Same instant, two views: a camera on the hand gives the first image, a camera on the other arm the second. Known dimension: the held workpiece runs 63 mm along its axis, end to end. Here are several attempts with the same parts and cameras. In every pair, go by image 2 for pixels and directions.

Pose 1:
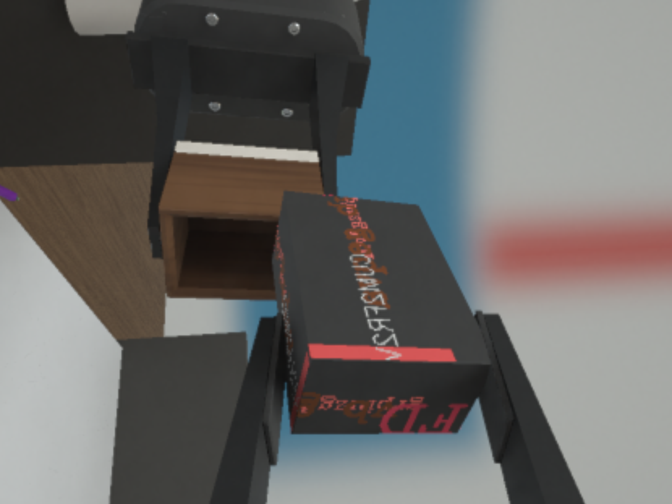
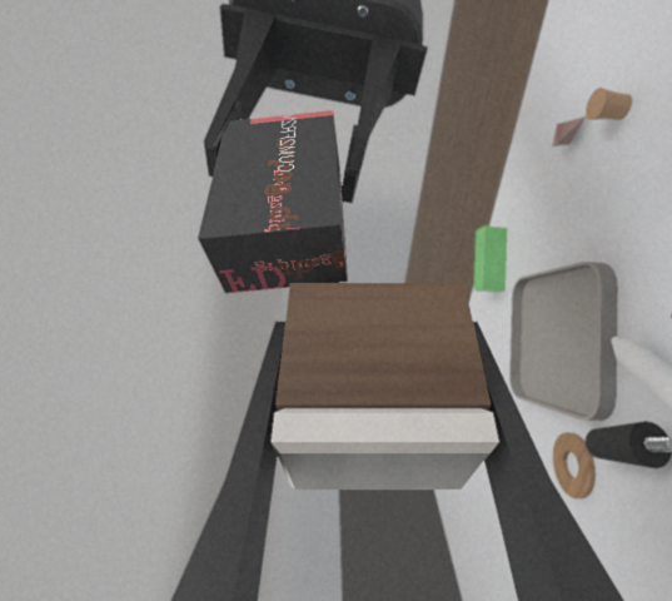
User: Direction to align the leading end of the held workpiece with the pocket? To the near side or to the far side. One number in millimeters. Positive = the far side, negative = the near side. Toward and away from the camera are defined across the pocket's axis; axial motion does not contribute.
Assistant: +15.1
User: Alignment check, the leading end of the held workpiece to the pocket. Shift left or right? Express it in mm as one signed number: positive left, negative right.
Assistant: -30.6
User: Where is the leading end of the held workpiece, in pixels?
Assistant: (278, 262)
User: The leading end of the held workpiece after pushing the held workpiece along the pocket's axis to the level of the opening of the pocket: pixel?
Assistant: (275, 282)

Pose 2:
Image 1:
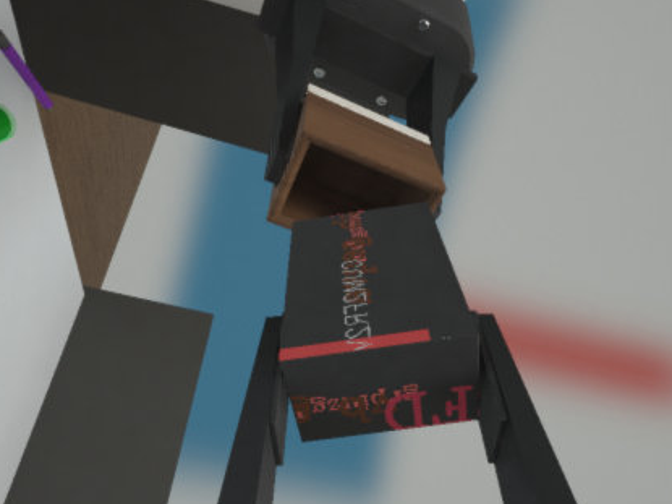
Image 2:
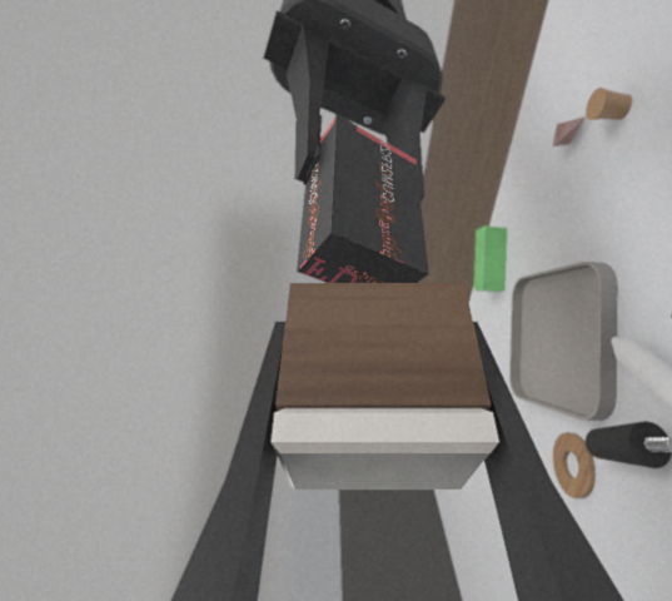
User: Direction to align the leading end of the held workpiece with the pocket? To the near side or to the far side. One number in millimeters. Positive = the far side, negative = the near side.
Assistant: -1.7
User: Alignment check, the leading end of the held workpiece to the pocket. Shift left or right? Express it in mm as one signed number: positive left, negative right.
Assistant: -3.6
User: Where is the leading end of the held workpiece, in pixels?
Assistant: (362, 273)
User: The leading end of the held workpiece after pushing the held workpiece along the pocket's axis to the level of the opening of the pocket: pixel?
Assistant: (363, 320)

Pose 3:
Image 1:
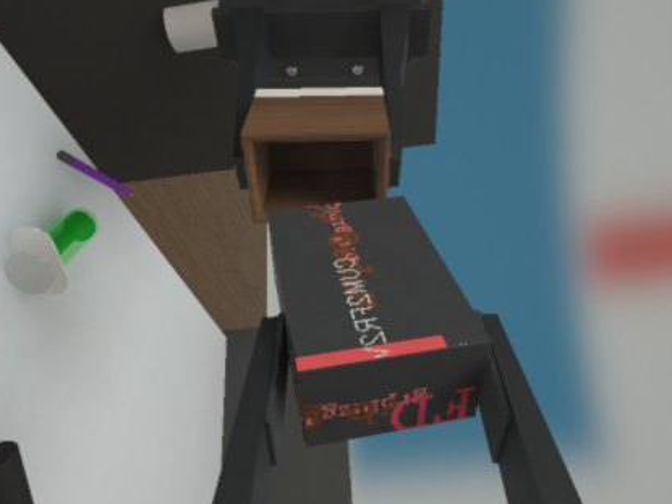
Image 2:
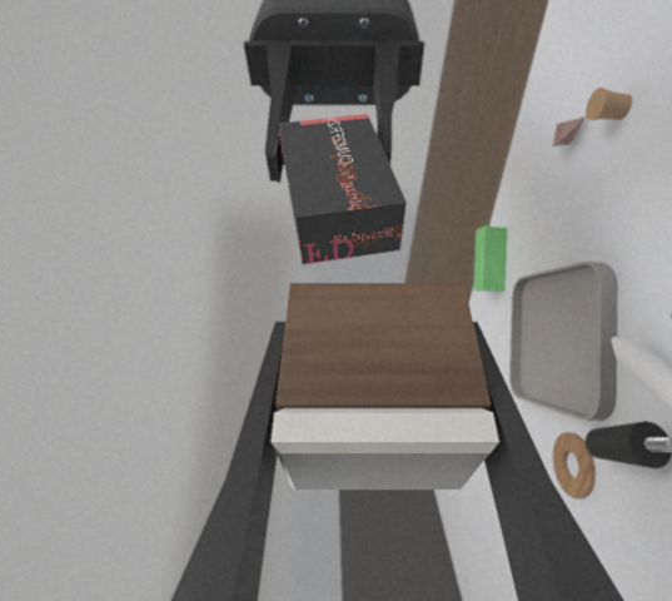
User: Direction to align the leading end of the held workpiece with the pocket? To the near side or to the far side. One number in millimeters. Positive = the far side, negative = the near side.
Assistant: -0.1
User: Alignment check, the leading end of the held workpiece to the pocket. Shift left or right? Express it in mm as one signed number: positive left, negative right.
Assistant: -7.2
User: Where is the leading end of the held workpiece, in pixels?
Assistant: (352, 235)
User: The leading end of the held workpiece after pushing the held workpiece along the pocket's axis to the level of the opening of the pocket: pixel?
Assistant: (352, 317)

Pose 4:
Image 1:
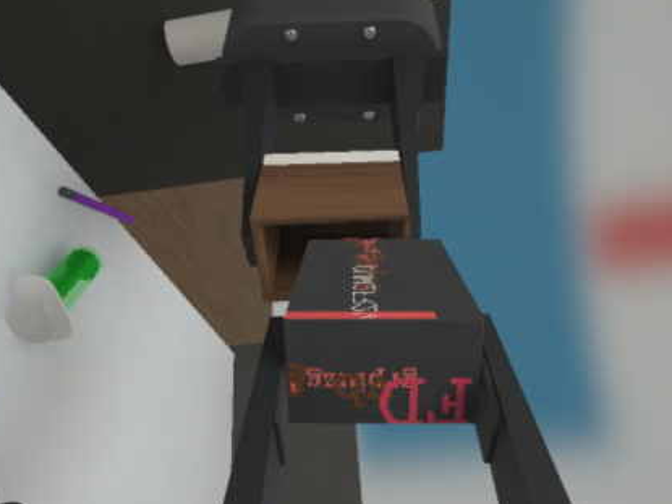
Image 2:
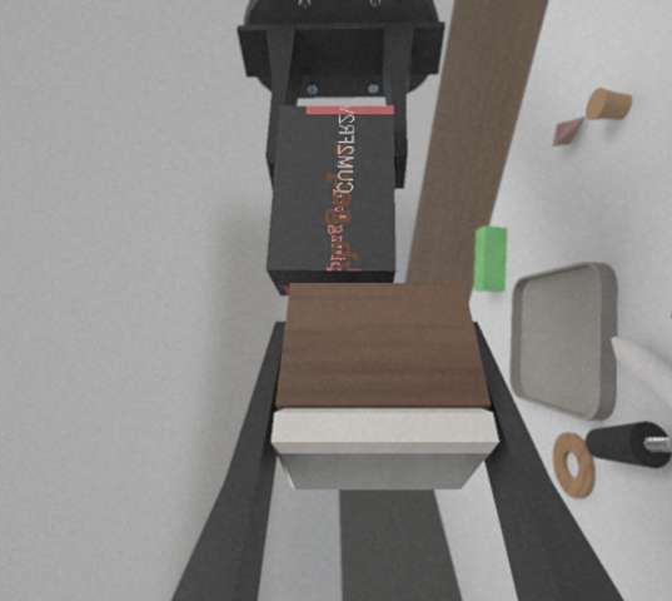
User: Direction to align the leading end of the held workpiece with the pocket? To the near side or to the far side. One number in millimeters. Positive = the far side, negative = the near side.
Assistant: +2.1
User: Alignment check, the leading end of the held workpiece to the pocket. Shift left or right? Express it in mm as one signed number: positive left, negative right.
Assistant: -13.5
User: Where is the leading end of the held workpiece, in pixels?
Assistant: (333, 285)
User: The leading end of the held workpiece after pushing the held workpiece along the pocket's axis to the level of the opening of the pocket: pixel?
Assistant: (332, 313)

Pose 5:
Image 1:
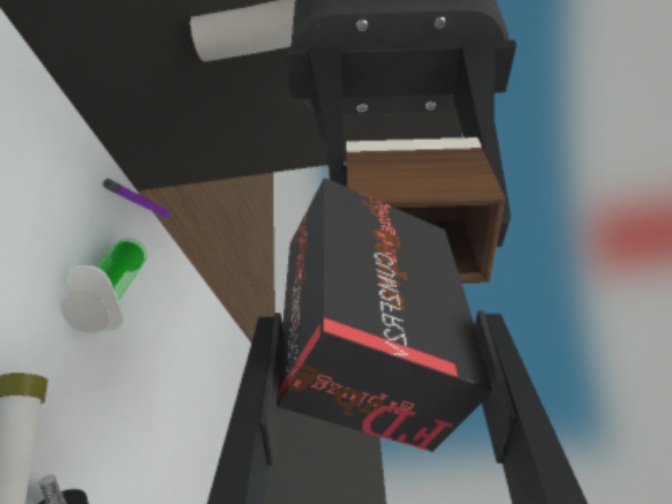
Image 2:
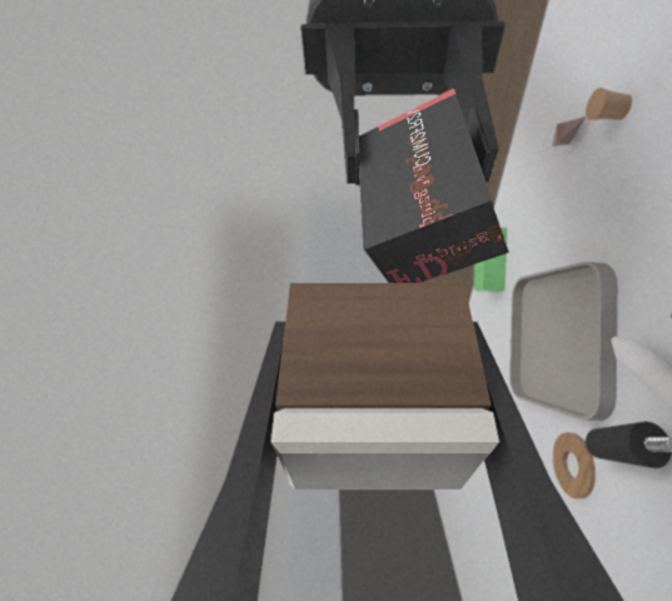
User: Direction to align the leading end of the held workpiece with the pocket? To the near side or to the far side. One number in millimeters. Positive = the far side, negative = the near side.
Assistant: +10.9
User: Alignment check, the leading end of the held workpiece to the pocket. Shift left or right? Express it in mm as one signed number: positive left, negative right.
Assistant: +21.7
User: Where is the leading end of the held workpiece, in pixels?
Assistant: (437, 251)
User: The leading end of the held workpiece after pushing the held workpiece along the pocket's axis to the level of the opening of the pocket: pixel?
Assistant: (443, 288)

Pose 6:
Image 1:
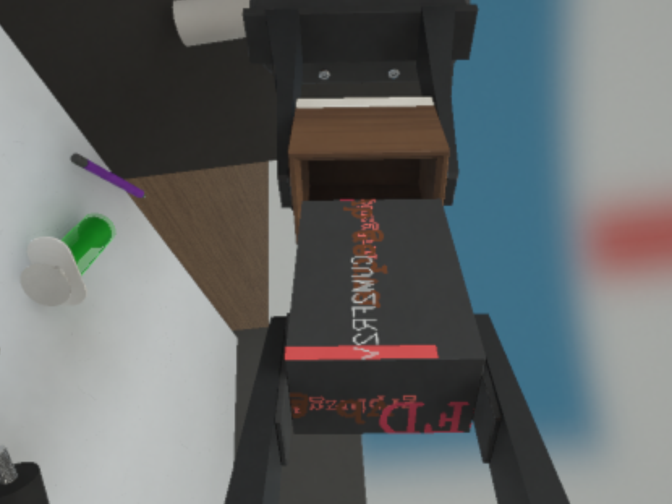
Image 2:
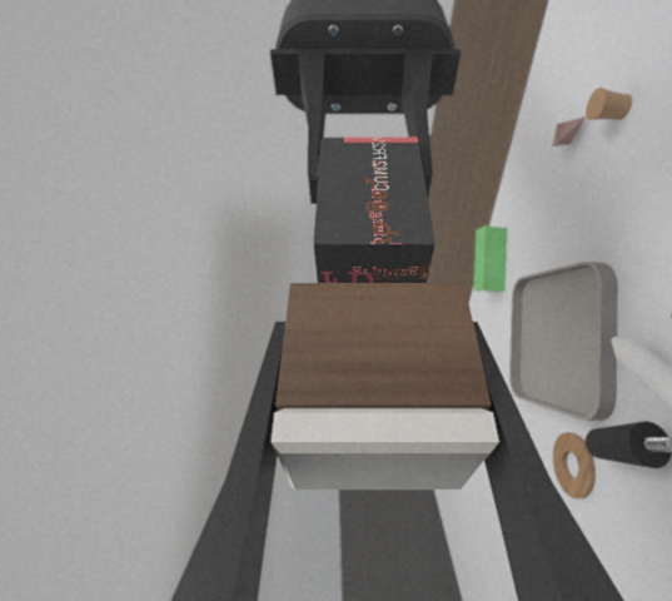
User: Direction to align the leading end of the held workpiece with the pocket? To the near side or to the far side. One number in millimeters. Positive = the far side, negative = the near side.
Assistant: 0.0
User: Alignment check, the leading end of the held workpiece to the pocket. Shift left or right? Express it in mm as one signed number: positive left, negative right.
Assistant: 0.0
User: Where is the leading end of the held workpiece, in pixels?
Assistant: (372, 269)
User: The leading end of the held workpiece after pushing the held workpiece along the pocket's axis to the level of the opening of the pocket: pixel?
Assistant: (374, 317)
